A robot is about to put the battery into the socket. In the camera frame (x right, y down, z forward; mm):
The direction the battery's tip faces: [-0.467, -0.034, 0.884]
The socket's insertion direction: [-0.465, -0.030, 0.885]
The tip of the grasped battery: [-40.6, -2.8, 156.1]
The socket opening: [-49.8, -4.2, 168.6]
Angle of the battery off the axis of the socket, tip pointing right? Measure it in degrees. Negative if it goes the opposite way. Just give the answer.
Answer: 0

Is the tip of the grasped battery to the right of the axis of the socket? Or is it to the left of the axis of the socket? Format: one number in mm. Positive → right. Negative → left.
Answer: 2

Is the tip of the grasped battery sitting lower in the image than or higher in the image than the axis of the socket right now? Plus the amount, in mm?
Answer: Lower, 1 mm
